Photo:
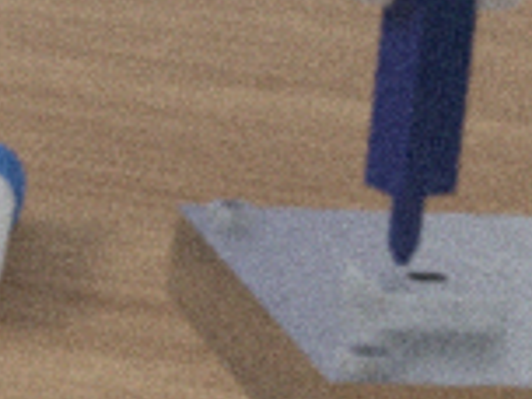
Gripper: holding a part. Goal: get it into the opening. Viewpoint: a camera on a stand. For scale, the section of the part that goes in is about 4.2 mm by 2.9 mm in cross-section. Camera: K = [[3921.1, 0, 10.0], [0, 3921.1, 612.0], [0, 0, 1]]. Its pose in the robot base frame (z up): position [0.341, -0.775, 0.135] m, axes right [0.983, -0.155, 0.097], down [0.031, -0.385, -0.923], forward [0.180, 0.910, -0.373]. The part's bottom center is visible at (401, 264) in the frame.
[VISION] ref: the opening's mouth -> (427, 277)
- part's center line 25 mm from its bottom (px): (425, 52)
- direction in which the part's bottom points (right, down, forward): [-0.07, 0.91, 0.40]
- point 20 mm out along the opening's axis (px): (451, 108)
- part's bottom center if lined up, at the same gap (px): (429, 265)
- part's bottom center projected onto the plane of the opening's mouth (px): (399, 275)
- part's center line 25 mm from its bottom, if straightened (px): (431, 51)

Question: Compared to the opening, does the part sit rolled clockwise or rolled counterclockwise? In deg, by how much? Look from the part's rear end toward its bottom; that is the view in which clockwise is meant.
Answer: Hard to tell from this view: somewhere between 0° and 45° counterclockwise. A closer look or another angle would help.

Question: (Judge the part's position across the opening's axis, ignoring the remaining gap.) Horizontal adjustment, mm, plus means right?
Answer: 3.2 mm

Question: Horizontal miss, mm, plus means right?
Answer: -3.2 mm

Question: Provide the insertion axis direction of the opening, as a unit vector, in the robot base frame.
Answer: [0.00, 0.00, -1.00]

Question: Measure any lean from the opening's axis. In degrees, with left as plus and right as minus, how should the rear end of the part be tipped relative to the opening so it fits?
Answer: -2°

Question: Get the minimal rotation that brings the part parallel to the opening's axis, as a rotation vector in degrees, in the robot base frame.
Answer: [-1, 2, 0]

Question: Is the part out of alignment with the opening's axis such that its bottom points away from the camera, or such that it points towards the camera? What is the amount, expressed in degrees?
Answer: away, 2°
